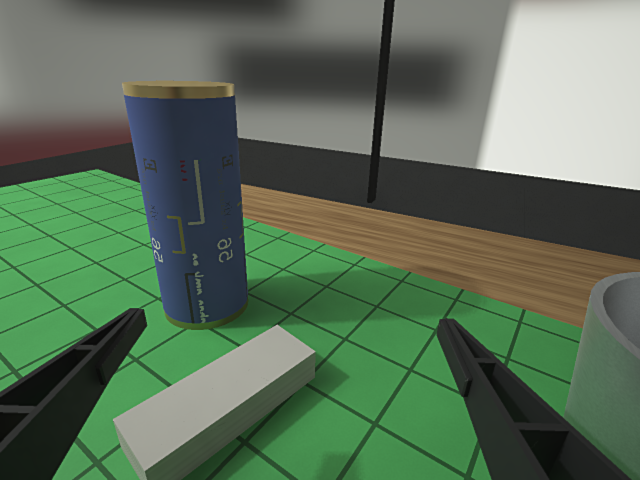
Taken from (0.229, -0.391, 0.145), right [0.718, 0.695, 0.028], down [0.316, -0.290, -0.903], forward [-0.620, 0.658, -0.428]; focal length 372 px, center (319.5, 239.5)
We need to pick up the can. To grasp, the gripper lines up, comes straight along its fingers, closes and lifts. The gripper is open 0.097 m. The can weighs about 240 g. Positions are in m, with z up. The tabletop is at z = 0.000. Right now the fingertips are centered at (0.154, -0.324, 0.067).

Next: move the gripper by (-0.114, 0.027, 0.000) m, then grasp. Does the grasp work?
Yes.

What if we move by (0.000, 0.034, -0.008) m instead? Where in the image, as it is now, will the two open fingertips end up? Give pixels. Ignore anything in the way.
(234, 296) and (475, 304)

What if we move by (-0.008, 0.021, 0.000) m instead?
(193, 284) and (445, 292)
